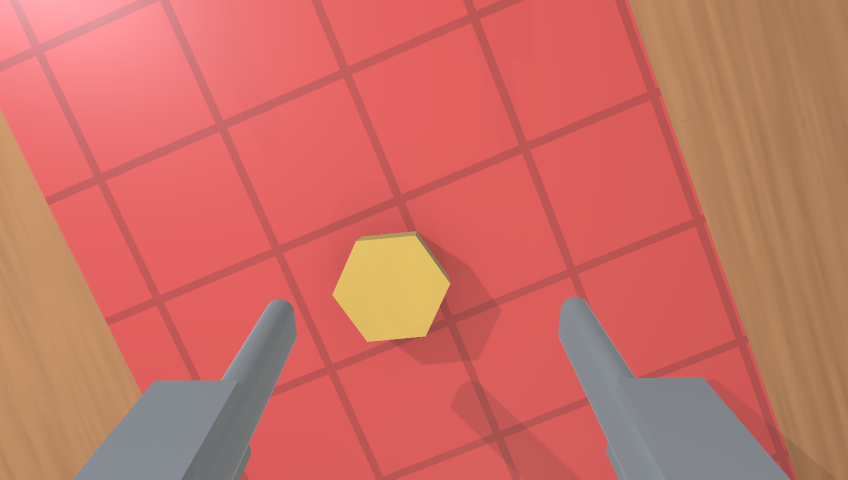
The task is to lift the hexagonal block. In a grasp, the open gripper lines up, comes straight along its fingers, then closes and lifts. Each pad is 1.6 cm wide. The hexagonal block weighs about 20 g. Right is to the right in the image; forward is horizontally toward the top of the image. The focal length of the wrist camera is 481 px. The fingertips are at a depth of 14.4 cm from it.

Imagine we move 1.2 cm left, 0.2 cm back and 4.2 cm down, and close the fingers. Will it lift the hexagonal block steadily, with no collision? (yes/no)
yes

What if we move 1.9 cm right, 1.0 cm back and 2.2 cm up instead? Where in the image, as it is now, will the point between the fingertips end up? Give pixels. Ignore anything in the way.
[500, 384]

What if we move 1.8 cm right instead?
[486, 321]

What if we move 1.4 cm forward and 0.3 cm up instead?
[427, 278]

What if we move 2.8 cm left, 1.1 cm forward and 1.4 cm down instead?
[341, 276]
